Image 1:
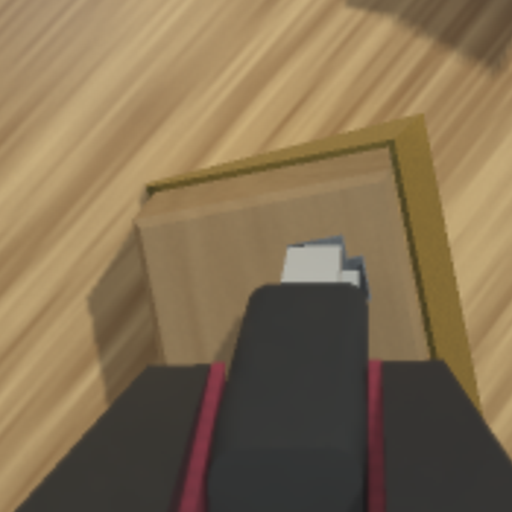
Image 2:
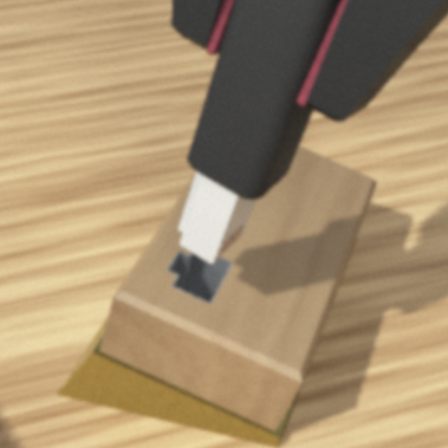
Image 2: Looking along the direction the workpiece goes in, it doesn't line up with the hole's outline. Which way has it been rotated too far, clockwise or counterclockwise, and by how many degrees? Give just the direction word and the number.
clockwise 10

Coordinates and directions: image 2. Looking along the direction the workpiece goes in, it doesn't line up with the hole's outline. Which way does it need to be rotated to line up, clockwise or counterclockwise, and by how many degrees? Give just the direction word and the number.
counterclockwise 10

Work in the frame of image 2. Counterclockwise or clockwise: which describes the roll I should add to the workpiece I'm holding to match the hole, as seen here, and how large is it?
Counterclockwise, 10°.

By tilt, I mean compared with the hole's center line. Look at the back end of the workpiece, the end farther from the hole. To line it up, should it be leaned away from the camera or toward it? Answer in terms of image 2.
Toward it

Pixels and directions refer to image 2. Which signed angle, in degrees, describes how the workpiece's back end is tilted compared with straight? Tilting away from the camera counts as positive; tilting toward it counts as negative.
+4°

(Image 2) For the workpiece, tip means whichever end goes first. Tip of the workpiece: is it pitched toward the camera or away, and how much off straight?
Toward, 4°

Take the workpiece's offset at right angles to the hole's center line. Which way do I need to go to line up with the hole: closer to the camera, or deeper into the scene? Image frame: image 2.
Deeper into the scene.

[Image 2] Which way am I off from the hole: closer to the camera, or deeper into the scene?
Closer to the camera.
